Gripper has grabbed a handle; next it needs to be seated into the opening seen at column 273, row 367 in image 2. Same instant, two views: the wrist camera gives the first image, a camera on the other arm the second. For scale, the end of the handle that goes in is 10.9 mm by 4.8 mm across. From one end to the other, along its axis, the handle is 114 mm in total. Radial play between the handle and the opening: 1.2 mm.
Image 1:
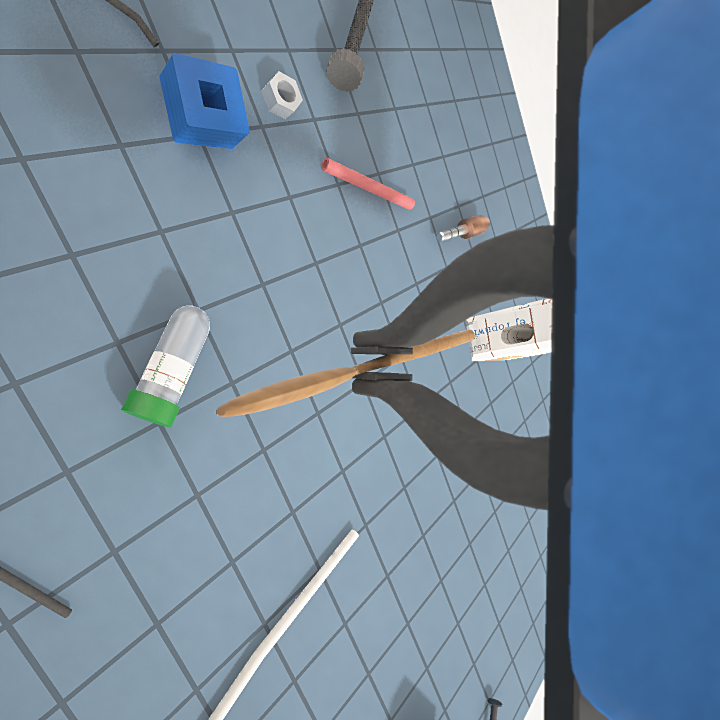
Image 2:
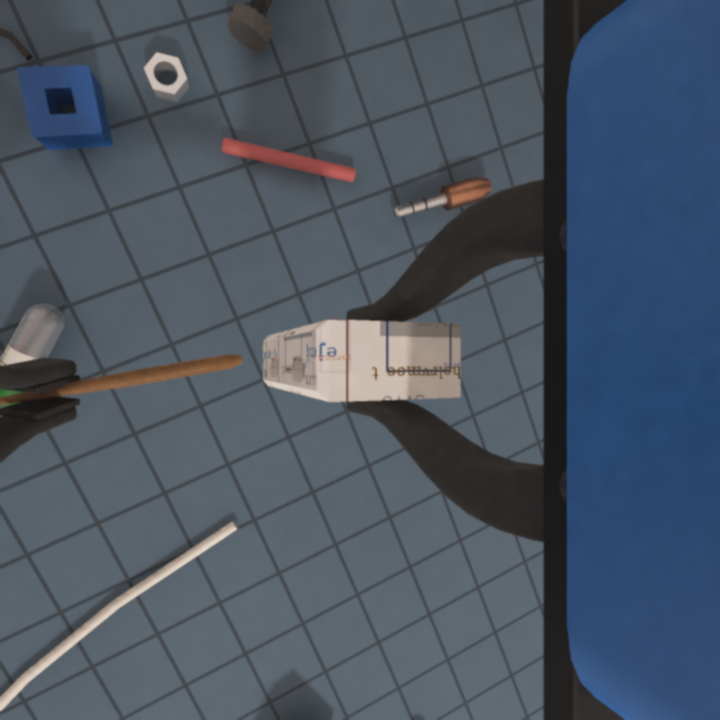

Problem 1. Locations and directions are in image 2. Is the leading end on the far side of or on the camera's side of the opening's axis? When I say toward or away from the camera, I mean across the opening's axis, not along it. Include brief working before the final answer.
Image 2: leading end at (241, 359), opening at (273, 367)
Image 1: leading end at (467, 335), opening at (516, 334)
Let g be the gap along the axis, d the offset away from image 2's camera, and s the offset downward in image 2
s ≈ -2.6 mm
In image 2 it looks 11.2 mm out along the axis: 0.98 g + 0.2 d = 11.2
In image 1 it looks 18.8 mm out along the axis: 0.36 g + 0.89 d - 0.28 s = 18.8
Solving: g = 7.9 mm, d = 17.1 mm
Answer: far side
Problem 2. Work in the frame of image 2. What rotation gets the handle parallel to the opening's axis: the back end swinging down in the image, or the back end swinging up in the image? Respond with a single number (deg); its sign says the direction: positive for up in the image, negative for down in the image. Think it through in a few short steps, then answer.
Leading end at (241, 359)
50 mm back along its center line: (82, 386)
If it were straight, that would be at (77, 359)
The difference has a component of 27.9 px down in the image
At about 3.18 px/mm, that's 27.9 / 3.18 = 8.8 mm
Its back end leans asin(8.8 / 50) = 10° that way, so its leading end points up in the image
Answer: 10
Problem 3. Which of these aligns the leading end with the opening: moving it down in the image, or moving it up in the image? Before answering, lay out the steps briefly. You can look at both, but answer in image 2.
Leading end at (241, 359), opening at (273, 367)
Gap along the axis ≈ 7.9 mm
Pushed straight in, it lands at (264, 359)
Its miss has a component of 7.8 px up in the image
Scale that way ≈ 2.93 px/mm
Offset = 7.8 / 2.93 = 2.7 mm
Answer: down
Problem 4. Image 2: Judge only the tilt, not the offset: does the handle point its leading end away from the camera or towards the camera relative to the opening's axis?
towards
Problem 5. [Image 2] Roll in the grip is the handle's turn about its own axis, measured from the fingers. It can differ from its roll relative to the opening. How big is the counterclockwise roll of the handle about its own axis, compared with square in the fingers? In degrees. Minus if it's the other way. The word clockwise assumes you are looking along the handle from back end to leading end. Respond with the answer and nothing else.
13
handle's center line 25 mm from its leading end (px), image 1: (434, 345)
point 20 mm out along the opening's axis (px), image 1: (495, 332)
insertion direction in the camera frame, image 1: [0.65, -0.01, 0.76]
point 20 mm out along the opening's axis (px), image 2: (209, 367)
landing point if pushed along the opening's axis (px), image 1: (476, 336)
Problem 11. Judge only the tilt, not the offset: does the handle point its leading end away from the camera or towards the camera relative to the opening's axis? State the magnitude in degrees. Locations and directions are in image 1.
1° towards
